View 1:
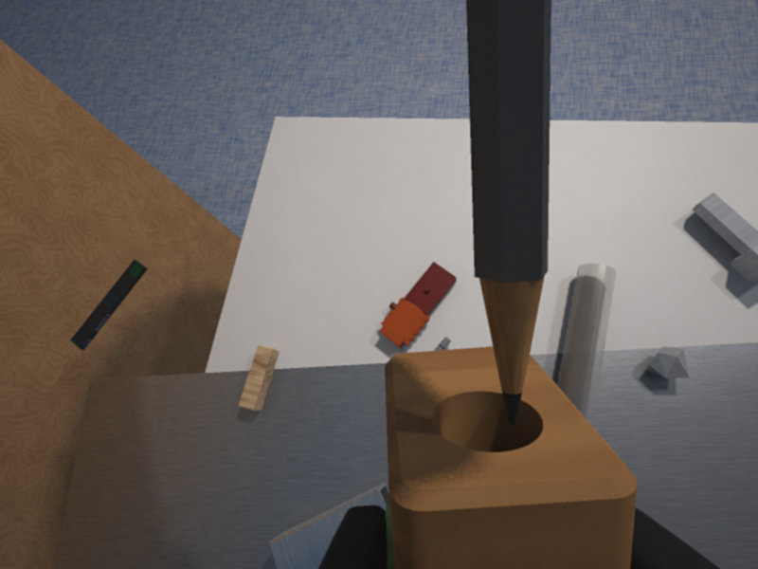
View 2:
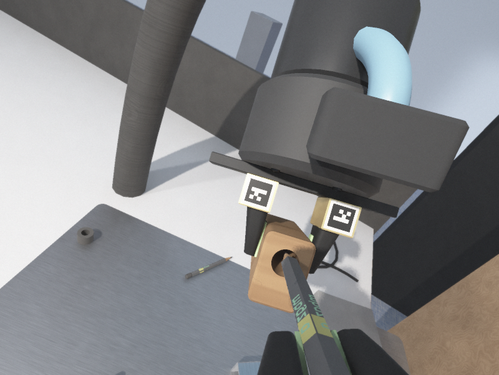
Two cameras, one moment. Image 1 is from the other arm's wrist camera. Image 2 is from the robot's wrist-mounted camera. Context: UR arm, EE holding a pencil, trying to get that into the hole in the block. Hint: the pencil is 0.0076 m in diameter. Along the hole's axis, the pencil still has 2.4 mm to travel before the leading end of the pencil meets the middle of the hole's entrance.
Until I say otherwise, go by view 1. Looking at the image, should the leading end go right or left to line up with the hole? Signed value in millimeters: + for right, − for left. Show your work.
Leading end at (512, 424), hole at (485, 418)
Gap along the axis ≈ 2.4 mm
Pushed straight in, it lands at (512, 442)
Its miss has a component of 26.4 px right
Scale that way ≈ 8.64 px/mm
Offset = 26.4 / 8.64 = 3.1 mm
Final answer: -3.1

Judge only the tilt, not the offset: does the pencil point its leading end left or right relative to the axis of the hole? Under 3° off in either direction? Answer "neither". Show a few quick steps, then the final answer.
Leading end at (512, 424)
30 mm back along its center line: (510, 146)
If it were straight, that would be at (512, 146)
The difference has a component of 2.1 px left
At about 10.97 px/mm, that's 2.1 / 10.97 = 0.2 mm
Its tail end leans asin(0.2 / 30) = 0° that way
Final answer: neither

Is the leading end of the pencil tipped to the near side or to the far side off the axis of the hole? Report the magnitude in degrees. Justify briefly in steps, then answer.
If it were straight, the pencil would be seen about 57° from end-on
It's seen about 58° from end-on
Its tail end leans 58 - 57 = 1° to the far side, so its leading end points to the near side
Final answer: near side, 1°

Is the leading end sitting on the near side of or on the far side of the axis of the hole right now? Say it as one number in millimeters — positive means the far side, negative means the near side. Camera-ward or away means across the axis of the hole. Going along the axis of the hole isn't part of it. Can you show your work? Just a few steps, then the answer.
View 1: leading end at (512, 424), hole at (485, 418)
View 2: leading end at (285, 253), hole at (285, 263)
Let g be the gap along the axis, d the offset away from view 1's camera, and s the offset to the right in view 1
s ≈ 3.1 mm
In view 1 it looks -0.5 mm out along the axis: 0.85 g + 0.53 d - 0.02 s = -0.5
In view 2 it looks 1.6 mm across the axis (right is positive): -0.77 d - 0.64 s = 1.6
Solving: g = 2.4 mm, d = -4.7 mm
Final answer: -4.7
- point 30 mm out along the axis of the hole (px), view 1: (481, 174)
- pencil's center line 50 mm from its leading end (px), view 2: (302, 300)
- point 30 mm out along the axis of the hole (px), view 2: (293, 287)
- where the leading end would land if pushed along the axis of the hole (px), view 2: (285, 251)
